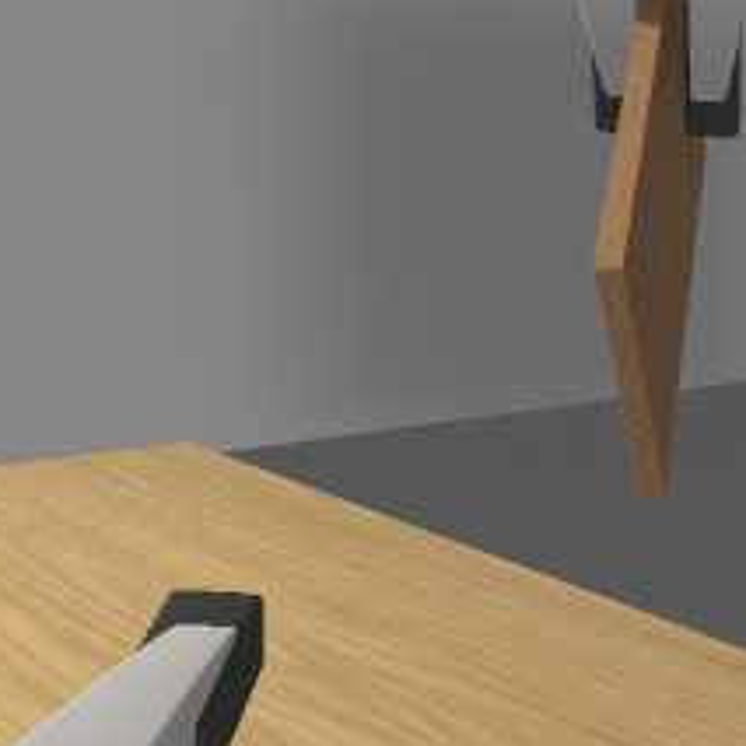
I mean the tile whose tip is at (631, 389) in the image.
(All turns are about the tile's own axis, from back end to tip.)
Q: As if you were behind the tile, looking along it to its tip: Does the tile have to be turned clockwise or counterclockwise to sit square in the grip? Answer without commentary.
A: Counterclockwise
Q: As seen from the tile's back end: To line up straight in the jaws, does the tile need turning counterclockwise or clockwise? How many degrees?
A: 6 degrees counterclockwise
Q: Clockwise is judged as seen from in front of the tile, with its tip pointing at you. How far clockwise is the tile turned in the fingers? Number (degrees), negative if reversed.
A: -6
